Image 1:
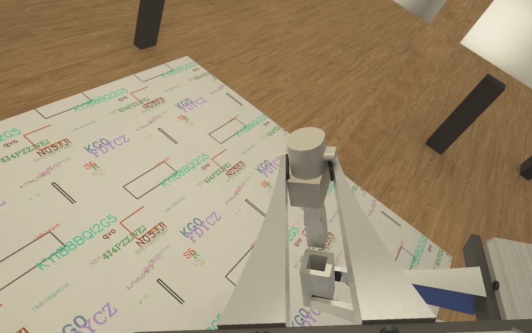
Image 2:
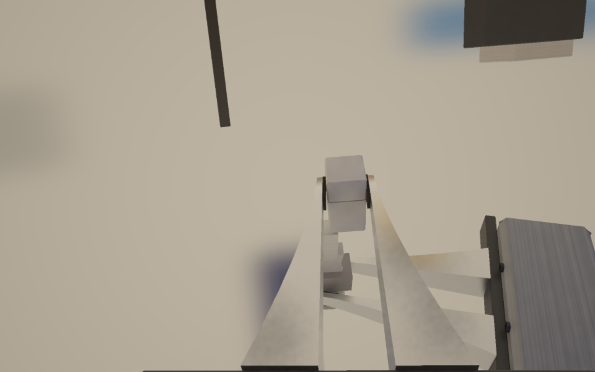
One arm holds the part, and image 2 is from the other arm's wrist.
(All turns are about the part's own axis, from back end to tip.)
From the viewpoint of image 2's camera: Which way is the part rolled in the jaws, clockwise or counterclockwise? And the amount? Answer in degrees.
counterclockwise, 16 deg
